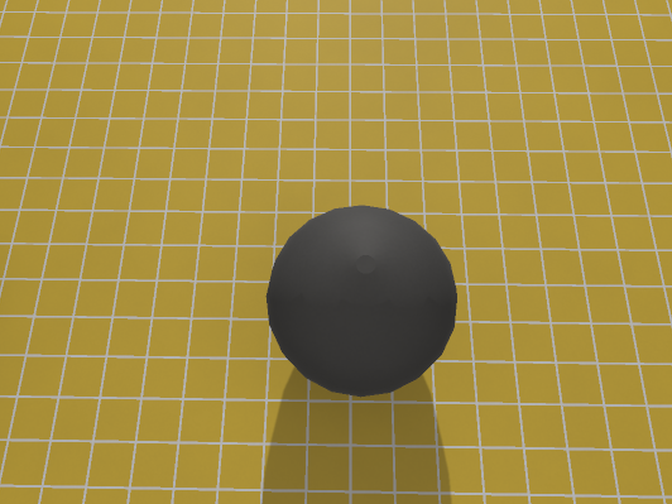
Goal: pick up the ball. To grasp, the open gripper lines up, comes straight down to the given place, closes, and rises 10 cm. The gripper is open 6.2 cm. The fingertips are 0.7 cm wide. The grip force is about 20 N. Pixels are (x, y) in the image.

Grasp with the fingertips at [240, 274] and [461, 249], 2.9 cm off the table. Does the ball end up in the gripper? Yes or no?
Yes
